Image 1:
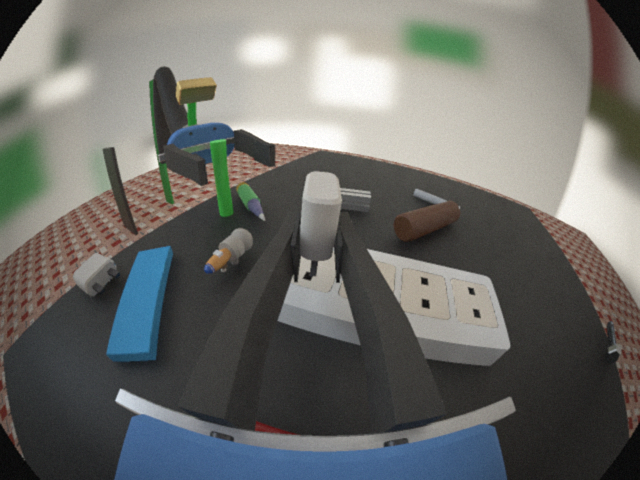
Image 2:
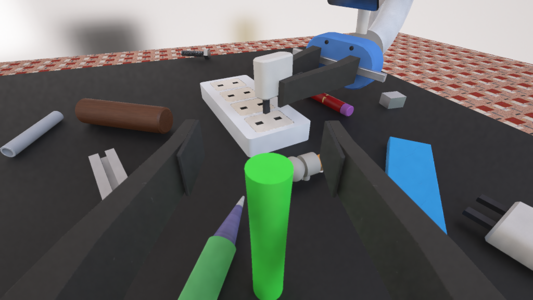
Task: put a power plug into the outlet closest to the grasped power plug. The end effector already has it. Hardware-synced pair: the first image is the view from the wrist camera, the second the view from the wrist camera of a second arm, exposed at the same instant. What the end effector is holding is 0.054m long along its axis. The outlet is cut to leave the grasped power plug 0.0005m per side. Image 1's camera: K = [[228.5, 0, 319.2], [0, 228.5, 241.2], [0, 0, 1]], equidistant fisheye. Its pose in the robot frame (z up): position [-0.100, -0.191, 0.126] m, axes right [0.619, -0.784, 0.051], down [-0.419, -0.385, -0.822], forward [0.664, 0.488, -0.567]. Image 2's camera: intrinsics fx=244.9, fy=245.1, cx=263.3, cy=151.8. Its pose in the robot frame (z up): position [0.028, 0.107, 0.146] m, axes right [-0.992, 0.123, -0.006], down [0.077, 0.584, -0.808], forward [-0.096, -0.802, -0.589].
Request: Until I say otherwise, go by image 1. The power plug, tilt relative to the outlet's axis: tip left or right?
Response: Left

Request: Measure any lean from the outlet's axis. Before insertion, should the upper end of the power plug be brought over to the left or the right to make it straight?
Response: left

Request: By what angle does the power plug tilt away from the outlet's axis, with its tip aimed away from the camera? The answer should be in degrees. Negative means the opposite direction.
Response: 1.1

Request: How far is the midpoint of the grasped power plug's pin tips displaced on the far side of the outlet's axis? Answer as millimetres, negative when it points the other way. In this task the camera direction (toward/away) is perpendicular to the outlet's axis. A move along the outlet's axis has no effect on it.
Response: -7.4

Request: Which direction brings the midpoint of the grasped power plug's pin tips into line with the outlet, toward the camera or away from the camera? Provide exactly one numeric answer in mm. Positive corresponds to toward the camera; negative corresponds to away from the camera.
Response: -7.4

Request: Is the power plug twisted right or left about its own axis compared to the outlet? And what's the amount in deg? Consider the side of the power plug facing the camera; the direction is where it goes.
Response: Right, 17.2°

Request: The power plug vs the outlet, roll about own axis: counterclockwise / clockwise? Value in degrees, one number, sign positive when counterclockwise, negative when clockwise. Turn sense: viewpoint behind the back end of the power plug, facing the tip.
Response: 17.2
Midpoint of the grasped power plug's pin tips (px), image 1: (313, 261)
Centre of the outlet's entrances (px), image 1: (313, 265)
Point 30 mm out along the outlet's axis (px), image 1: (315, 229)
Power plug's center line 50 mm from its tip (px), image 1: (322, 189)
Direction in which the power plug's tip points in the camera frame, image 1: [-0.10, 0.81, 0.58]
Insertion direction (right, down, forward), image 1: [-0.05, 0.82, 0.57]
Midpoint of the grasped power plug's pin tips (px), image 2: (273, 109)
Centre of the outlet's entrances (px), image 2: (268, 120)
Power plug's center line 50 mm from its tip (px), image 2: (273, 59)
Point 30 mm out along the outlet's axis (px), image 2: (268, 93)
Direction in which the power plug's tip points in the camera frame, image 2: [0.03, 0.84, 0.55]
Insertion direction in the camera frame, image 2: [0.01, 0.81, 0.59]
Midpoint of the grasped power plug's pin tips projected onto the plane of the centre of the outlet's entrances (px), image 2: (273, 118)
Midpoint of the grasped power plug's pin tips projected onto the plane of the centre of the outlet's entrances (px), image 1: (313, 273)

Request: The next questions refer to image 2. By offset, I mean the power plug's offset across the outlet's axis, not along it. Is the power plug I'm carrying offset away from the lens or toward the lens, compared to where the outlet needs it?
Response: It's offset away from the lens.

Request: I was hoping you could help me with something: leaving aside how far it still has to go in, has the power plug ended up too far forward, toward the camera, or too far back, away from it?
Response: back
